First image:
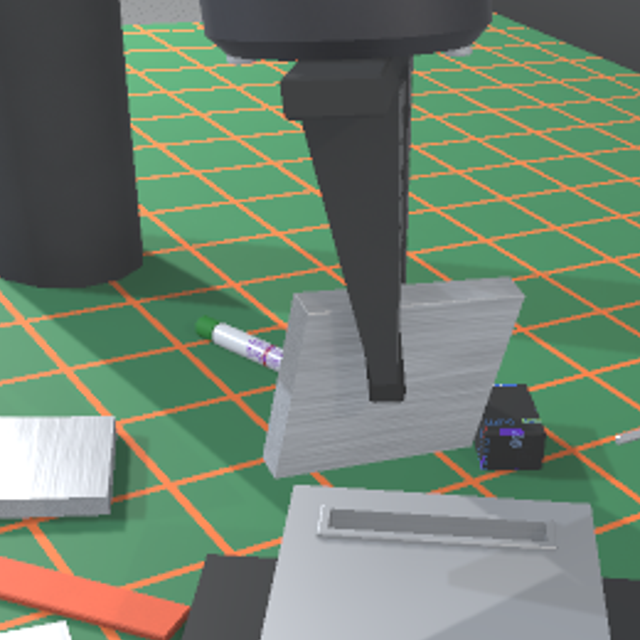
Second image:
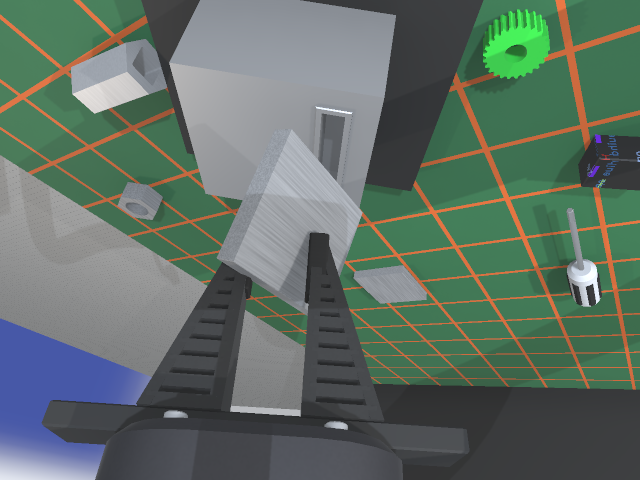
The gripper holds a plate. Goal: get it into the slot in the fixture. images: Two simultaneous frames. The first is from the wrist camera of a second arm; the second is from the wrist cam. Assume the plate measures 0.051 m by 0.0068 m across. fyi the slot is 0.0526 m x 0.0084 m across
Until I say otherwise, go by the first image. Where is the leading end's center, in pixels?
(371, 452)
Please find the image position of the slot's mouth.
(438, 525)
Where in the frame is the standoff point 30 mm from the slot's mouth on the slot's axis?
(446, 415)
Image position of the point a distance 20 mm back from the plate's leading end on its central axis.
(390, 385)
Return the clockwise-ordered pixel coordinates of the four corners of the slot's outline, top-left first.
(330, 508), (545, 522), (547, 541), (327, 528)
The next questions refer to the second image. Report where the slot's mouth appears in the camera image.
(328, 163)
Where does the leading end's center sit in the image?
(323, 175)
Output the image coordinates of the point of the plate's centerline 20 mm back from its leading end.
(303, 226)
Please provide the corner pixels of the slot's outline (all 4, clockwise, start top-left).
(321, 113), (345, 117), (333, 203), (315, 199)
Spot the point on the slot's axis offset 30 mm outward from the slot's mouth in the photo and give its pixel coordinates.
(315, 226)
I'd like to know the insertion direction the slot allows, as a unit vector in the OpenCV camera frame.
[0.17, -0.85, 0.49]
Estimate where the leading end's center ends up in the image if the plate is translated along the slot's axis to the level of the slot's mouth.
(332, 134)
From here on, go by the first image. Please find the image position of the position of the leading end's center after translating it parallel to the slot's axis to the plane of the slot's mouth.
(369, 520)
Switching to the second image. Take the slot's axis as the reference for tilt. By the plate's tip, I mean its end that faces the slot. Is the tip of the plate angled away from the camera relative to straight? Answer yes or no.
no
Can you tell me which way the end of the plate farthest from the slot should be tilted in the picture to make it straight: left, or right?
Right
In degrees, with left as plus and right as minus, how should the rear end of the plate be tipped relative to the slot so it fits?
-9.0°
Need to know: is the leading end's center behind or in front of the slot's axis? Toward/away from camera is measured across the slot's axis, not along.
In front
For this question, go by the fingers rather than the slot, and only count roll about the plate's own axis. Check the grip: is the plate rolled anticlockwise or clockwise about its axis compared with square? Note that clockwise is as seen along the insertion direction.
Anticlockwise
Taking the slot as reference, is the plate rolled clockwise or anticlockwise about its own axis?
Anticlockwise
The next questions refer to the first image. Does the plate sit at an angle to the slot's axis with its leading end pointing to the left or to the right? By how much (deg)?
11.0 degrees left
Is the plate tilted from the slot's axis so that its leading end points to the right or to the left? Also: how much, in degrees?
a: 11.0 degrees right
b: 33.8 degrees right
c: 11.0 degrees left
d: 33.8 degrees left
c
